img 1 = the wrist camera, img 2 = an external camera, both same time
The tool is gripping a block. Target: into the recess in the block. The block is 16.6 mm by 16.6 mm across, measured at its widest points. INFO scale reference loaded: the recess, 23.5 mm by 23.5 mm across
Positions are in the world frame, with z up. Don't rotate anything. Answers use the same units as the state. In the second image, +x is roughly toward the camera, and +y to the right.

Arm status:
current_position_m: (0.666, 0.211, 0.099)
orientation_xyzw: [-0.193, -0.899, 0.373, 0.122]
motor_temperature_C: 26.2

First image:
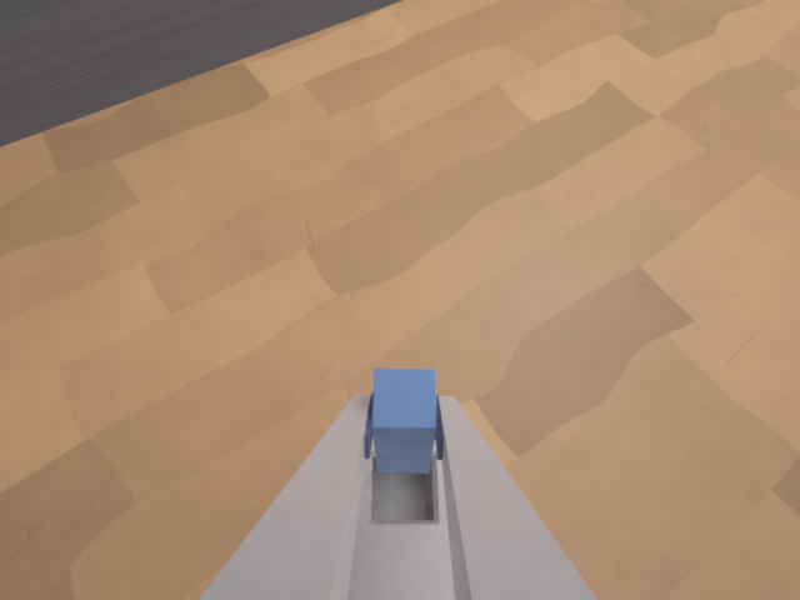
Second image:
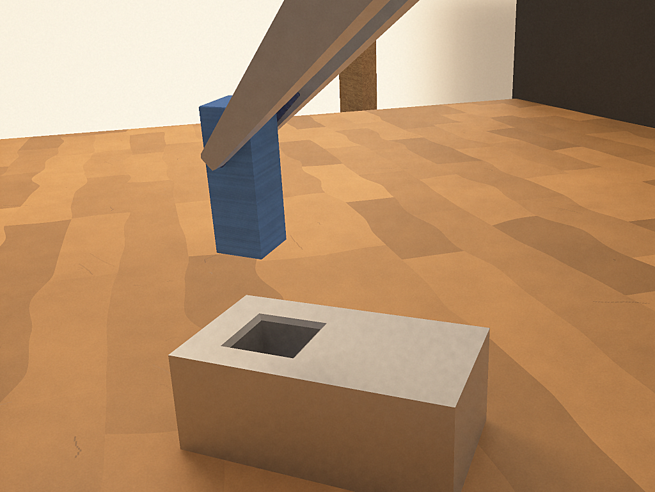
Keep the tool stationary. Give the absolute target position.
(0.666, 0.211, 0.099)
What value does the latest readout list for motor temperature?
26.2 C
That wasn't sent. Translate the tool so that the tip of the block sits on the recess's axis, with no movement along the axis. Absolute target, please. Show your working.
Now at (0.666, 0.211, 0.099)
Move by (0.000, 0.005, 0.000)
x: 0.666 + 0.000 = 0.666
y: 0.211 + 0.005 = 0.216
z: 0.099 + 0.000 = 0.099
Answer: (0.666, 0.216, 0.099)
